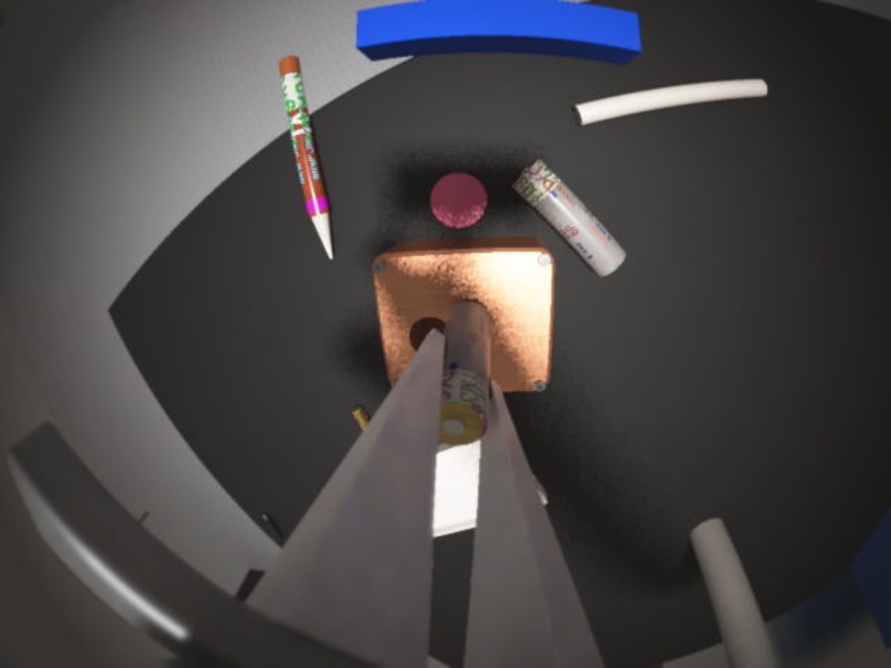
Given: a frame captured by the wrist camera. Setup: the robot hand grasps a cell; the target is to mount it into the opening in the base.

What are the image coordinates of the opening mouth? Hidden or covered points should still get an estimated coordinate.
(431,338)
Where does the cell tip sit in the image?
(469,321)
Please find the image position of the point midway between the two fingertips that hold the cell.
(464,360)
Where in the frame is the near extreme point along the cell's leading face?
(476,302)
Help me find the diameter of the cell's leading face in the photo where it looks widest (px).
44 px
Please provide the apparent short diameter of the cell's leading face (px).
38 px
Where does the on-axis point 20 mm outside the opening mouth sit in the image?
(423,355)
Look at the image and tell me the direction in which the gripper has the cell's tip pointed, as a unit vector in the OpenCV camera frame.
[0.11, -0.51, 0.85]
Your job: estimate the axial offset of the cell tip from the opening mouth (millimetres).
7.8 mm
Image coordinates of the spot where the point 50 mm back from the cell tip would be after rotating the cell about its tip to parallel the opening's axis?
(458,374)
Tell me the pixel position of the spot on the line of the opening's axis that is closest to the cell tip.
(428,344)
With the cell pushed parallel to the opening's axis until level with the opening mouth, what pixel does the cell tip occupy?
(470,315)
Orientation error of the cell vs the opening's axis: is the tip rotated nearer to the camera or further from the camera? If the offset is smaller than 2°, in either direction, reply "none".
Nearer
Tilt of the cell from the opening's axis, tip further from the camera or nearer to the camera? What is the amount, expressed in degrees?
Nearer, 5°
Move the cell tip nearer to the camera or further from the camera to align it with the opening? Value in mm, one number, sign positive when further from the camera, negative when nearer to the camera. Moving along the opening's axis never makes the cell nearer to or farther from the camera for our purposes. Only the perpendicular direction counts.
18.8
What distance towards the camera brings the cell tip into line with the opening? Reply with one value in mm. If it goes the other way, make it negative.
-18.8
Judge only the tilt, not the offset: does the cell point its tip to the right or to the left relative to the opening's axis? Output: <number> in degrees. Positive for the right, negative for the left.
-2
